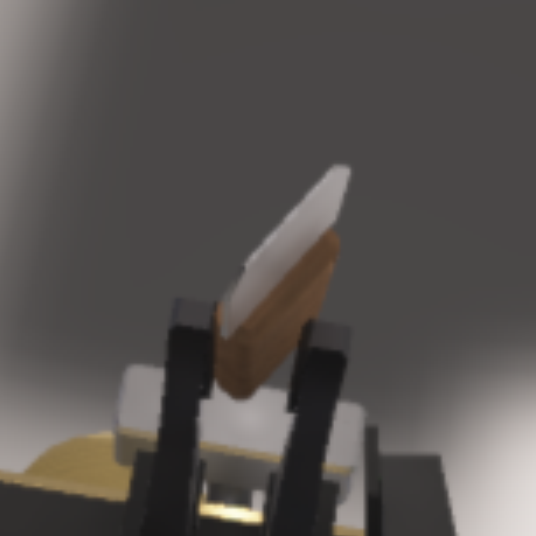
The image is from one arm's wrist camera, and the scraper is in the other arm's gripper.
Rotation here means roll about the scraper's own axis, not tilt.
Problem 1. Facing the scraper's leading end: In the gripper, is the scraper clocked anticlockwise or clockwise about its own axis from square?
clockwise
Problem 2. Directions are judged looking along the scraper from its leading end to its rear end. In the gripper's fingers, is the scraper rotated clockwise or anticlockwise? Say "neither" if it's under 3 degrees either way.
clockwise
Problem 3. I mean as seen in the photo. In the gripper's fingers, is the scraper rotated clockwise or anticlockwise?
clockwise
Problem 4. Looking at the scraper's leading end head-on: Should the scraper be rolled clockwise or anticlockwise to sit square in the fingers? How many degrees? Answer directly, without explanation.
anticlockwise, 32 degrees
